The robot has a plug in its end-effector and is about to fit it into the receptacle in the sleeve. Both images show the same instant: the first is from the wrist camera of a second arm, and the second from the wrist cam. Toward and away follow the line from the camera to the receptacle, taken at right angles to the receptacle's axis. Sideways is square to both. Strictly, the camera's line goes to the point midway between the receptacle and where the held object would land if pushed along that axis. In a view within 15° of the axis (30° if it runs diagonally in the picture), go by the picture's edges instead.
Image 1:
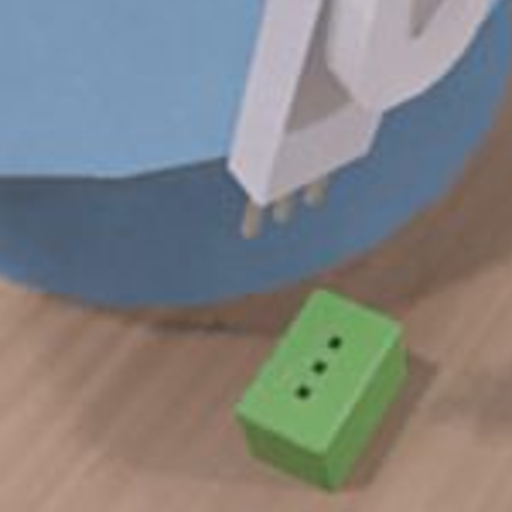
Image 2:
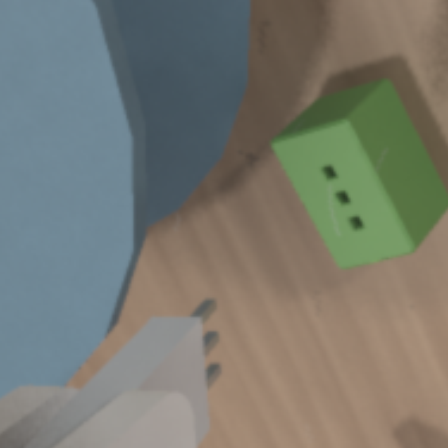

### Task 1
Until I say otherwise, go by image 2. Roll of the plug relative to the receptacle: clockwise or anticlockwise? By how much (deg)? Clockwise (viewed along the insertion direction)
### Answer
clockwise, 22°
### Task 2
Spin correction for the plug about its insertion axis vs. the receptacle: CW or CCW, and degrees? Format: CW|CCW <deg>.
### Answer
CCW 22
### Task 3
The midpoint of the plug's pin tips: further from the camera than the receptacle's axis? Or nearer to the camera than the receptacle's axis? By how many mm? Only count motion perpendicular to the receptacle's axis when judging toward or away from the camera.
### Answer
0 mm
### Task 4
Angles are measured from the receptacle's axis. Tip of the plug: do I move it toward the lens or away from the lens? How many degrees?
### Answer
Toward the lens, 18°
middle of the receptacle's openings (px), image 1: (318, 366)
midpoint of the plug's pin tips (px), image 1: (280, 216)
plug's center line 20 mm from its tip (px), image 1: (325, 78)
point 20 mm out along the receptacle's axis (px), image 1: (293, 268)
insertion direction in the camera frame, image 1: [-0.01, 0.46, 0.89]
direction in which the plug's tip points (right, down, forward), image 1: [-0.32, 0.41, 0.85]
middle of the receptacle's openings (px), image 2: (342, 198)
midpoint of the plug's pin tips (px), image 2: (213, 336)
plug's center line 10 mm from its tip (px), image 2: (178, 377)
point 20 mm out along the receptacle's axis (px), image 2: (256, 290)
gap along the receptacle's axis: 29 mm
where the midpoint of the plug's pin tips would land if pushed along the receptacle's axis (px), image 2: (341, 198)
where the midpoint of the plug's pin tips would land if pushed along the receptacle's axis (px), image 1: (318, 365)
